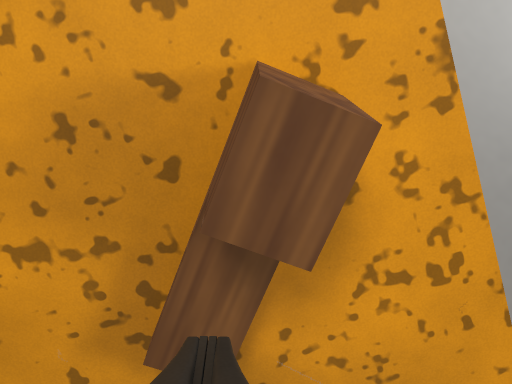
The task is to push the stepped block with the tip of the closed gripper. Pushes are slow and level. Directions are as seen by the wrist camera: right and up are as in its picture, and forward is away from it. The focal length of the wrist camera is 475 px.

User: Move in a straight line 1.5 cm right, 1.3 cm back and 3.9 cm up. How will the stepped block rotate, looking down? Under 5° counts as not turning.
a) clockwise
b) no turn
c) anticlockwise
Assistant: b

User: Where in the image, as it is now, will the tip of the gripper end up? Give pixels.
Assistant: [271, 199]

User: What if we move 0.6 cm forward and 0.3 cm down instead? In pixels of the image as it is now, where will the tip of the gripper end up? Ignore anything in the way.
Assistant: [211, 354]

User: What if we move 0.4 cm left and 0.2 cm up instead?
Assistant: [194, 344]

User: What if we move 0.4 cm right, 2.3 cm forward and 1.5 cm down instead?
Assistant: [229, 376]

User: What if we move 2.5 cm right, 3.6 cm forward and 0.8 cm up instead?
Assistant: [296, 290]
